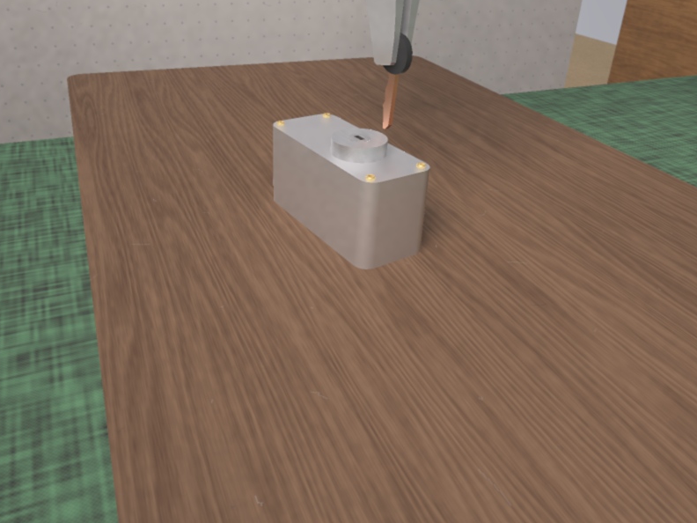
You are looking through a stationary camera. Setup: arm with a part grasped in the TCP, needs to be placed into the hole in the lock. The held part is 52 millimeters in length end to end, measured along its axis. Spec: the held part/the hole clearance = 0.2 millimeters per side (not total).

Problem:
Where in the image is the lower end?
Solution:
(385, 128)
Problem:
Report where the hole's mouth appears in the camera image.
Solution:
(359, 137)
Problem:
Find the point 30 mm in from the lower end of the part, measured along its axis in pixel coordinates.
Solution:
(392, 75)
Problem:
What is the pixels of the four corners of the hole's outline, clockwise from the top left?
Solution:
(353, 136), (358, 135), (365, 139), (360, 140)
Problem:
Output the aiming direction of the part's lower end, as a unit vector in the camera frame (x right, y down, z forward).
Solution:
[-0.09, 0.85, 0.51]
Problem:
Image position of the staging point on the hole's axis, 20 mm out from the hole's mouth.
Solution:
(361, 101)
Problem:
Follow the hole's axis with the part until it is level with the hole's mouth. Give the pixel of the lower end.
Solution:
(385, 131)
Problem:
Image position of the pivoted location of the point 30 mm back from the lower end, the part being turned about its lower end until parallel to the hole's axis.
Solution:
(389, 74)
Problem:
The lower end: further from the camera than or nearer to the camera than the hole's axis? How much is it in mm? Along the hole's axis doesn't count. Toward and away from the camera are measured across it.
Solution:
Further, 11.9 mm
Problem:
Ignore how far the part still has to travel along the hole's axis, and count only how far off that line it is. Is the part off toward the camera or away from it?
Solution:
away
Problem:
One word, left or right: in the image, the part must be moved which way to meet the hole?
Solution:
left
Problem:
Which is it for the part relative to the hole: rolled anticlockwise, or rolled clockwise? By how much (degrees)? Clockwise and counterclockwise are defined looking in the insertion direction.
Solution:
Hard to tell from this view: somewhere between 14° clockwise and 27° anticlockwise. A closer look or another angle would help.
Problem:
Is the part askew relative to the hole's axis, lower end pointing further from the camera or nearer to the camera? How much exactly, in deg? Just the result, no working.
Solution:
Further, 4°
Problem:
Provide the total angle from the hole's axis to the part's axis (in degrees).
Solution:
5°
